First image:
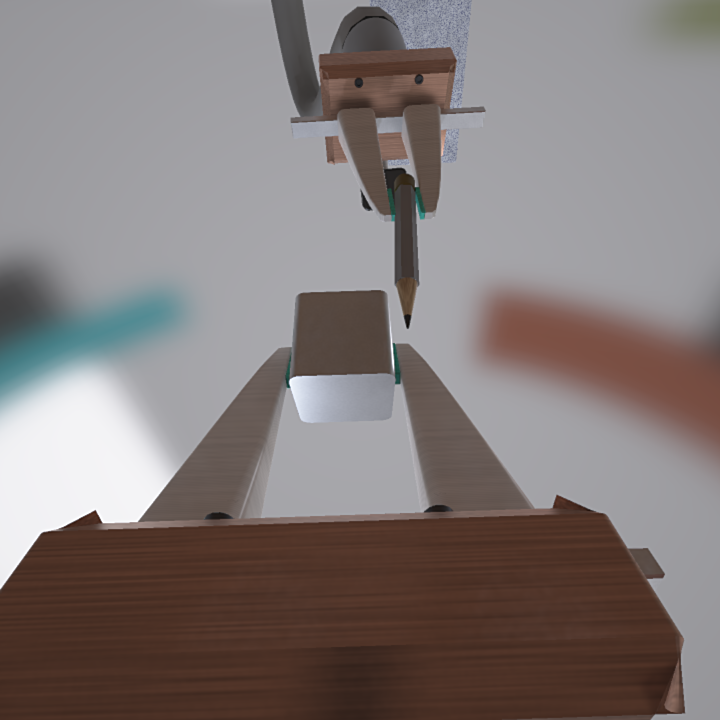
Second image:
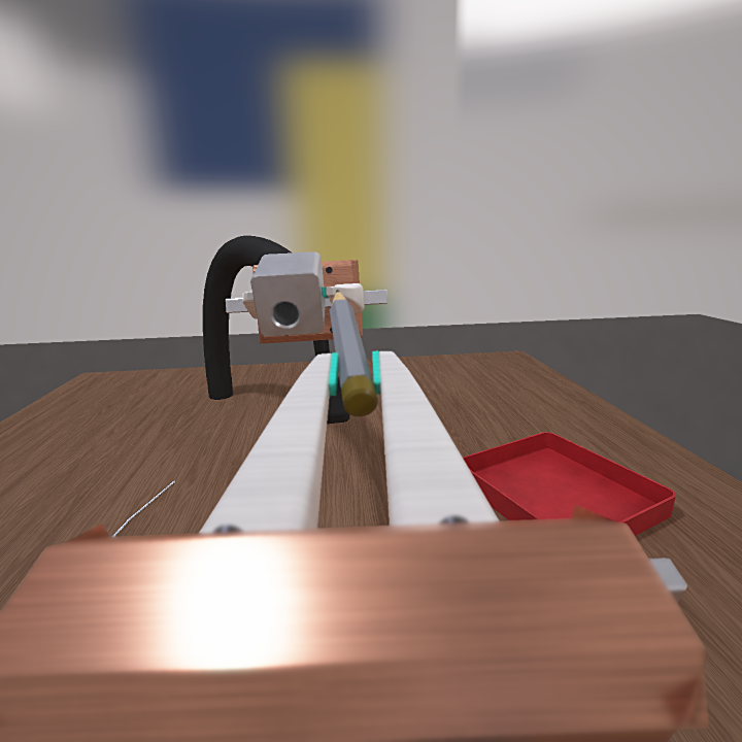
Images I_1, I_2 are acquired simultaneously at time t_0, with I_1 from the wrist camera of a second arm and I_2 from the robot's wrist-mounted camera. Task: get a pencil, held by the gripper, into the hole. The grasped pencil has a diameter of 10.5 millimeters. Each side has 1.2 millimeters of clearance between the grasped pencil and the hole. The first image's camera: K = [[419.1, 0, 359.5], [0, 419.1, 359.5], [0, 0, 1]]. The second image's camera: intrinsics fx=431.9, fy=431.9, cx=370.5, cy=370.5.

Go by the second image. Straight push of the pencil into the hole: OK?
No. Tilt the pencil's tail end 4.1° left, pivoting on its leading end. Shift the pencil 23.6 mm left and 17.0 mm away from the camera. Then slide it straight in.
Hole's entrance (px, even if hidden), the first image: (337, 312)
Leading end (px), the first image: (407, 328)
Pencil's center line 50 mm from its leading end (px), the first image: (406, 242)
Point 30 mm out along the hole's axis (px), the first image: (337, 255)
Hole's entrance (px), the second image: (285, 314)
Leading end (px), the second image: (337, 290)
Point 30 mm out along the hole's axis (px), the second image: (278, 342)
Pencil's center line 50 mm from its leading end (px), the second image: (346, 336)
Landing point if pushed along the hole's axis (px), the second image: (337, 290)
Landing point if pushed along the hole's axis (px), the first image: (407, 328)
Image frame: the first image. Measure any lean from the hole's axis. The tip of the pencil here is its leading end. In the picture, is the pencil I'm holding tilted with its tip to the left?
Yes
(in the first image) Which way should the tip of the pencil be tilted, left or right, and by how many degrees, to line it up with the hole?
Right, 4.3 degrees
